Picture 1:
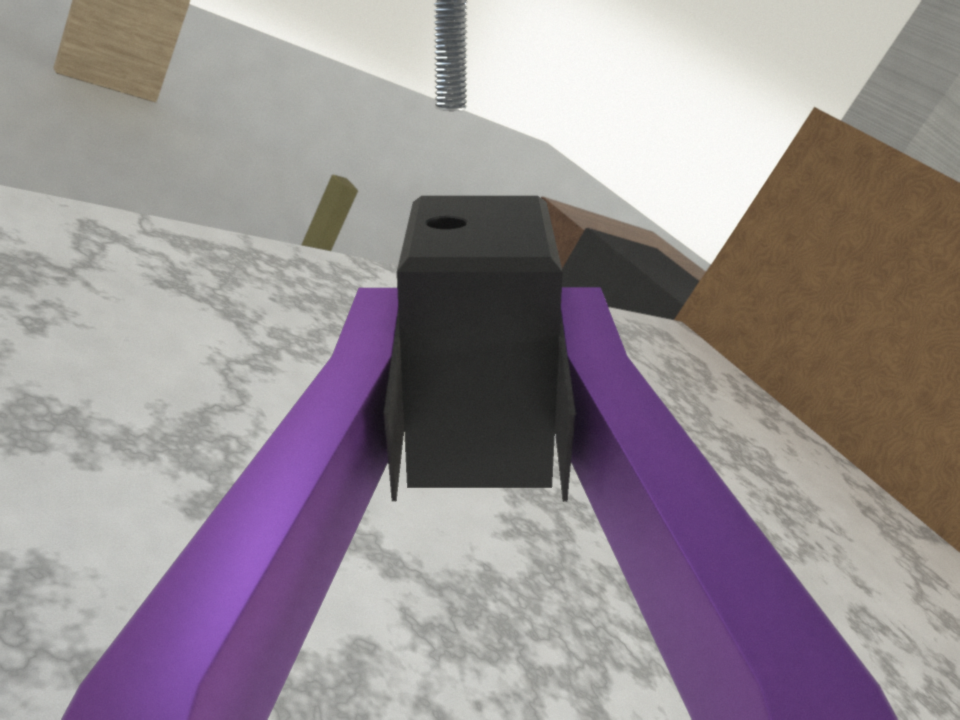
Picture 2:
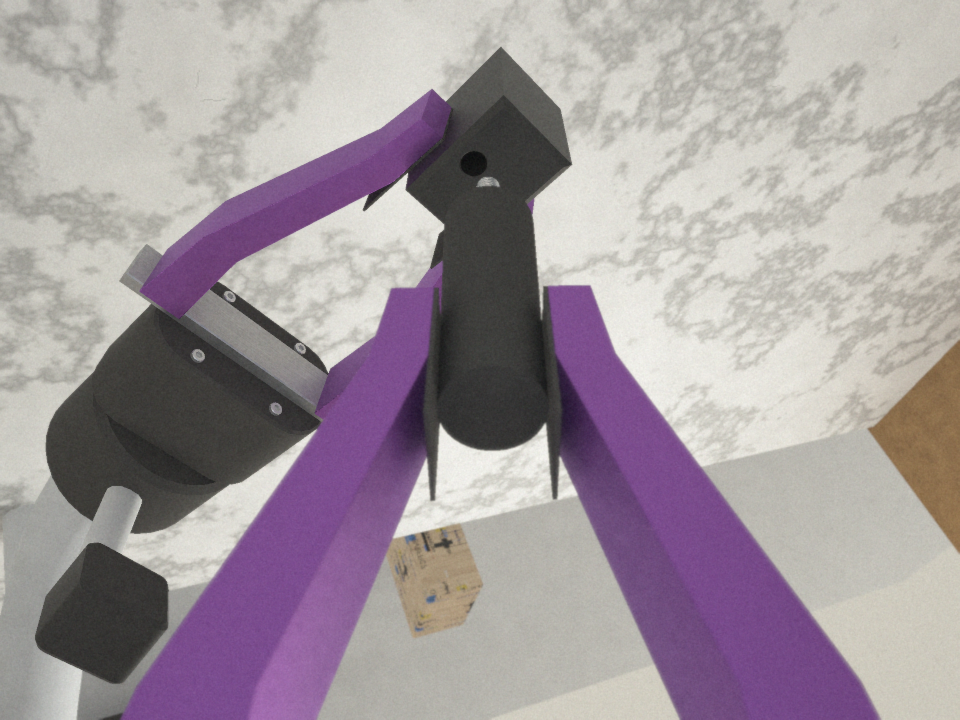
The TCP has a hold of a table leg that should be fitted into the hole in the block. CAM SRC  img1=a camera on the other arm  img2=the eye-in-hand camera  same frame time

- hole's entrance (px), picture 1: (446, 222)
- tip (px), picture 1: (451, 108)
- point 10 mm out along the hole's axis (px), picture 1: (445, 168)
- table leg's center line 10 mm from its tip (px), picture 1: (450, 48)
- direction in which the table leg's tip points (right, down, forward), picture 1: [-0.01, 0.88, 0.47]
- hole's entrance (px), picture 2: (473, 164)
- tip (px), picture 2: (488, 187)
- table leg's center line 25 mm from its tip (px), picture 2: (489, 234)
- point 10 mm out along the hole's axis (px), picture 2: (473, 179)
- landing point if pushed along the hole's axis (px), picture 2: (487, 156)
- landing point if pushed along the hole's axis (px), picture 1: (452, 214)
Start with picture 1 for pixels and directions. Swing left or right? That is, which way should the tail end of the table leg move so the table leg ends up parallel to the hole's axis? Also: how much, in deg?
0.7° left
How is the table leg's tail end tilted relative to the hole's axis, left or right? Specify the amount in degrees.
0.7° right
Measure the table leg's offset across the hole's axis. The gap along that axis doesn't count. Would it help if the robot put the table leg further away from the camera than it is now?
No
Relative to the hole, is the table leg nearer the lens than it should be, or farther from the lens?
Farther
